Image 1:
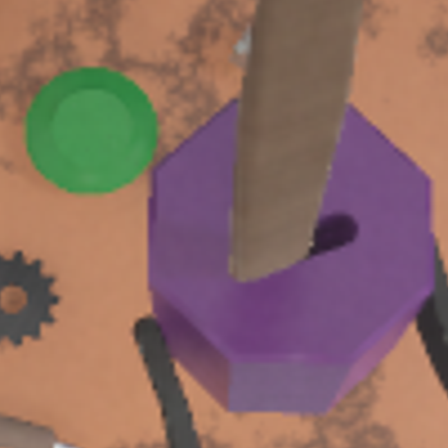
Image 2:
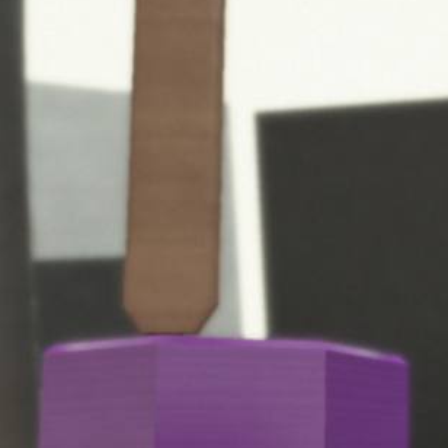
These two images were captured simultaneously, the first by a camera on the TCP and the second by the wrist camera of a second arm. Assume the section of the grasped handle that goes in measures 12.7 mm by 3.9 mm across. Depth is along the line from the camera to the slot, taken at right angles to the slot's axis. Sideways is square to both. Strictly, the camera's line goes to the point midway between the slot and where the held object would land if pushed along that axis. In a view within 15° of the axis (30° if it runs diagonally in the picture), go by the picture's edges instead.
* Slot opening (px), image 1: (314, 237)
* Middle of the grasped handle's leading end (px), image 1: (267, 266)
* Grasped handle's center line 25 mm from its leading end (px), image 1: (276, 209)
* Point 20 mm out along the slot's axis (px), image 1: (326, 191)
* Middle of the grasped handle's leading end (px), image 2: (170, 334)
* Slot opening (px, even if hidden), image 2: (244, 355)
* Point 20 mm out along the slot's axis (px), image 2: (247, 216)
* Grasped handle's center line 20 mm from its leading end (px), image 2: (174, 192)
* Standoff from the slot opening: 0.003 m
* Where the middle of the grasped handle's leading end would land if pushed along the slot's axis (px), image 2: (170, 354)
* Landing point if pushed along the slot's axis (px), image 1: (266, 272)
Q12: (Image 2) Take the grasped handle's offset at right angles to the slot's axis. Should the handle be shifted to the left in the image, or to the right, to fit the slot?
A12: It should be shifted to the right.
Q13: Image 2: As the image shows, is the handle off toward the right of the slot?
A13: No
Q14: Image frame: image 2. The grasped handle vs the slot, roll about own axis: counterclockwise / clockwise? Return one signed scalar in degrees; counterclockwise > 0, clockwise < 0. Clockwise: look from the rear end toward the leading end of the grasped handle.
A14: 1
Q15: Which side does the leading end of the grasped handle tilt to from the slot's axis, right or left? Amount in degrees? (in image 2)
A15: 0°
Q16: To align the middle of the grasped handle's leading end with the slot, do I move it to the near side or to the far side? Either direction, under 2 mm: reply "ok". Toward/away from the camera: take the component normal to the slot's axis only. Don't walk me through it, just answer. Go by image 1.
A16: Far side
